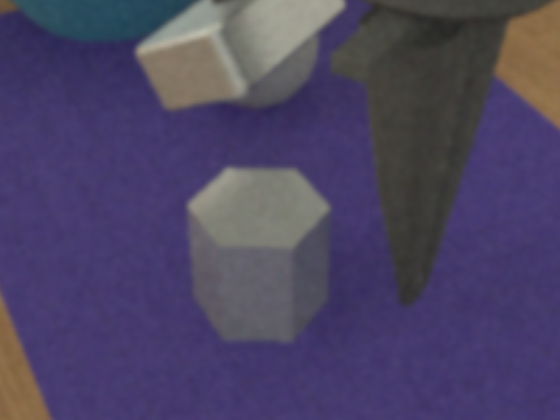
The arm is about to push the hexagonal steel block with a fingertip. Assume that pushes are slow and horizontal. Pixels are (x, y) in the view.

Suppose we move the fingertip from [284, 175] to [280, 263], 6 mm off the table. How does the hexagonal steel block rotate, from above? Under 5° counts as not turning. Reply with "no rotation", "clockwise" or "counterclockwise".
clockwise
